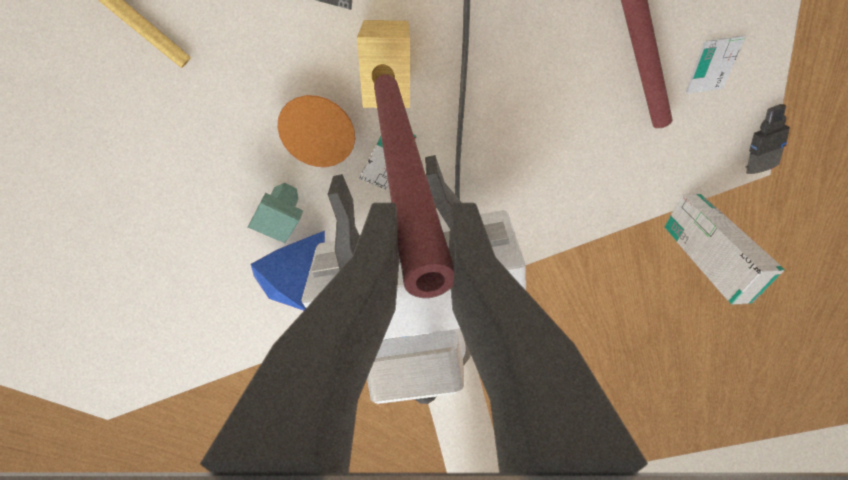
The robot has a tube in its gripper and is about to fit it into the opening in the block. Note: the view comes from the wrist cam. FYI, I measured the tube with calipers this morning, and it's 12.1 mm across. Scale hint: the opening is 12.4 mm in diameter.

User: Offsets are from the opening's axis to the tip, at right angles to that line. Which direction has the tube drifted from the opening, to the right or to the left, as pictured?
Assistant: It has drifted to the right.
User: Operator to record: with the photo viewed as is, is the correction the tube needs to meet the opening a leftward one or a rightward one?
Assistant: Leftward
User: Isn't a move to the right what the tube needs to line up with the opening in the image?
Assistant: No
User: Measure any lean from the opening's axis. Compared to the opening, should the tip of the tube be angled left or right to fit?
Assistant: Right.
